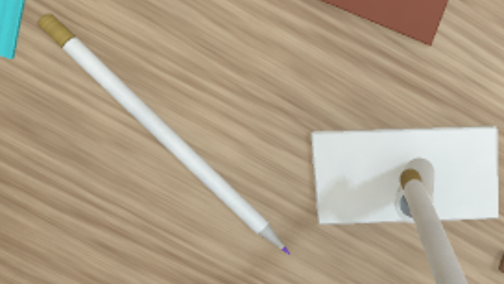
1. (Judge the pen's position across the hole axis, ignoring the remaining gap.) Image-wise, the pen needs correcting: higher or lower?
Lower

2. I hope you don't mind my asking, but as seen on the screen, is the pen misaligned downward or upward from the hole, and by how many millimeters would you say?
Upward, 9.5 mm

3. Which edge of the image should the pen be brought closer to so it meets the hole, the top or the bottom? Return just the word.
bottom

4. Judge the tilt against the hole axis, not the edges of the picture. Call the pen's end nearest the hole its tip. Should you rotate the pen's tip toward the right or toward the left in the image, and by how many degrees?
Toward the right, 9°

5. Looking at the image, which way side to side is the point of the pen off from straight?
Left

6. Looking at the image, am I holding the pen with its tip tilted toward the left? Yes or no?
Yes

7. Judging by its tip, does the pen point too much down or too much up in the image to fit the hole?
up

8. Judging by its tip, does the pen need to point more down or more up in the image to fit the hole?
down

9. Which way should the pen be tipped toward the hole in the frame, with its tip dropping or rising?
dropping

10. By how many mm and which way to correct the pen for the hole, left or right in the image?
1.0 mm right
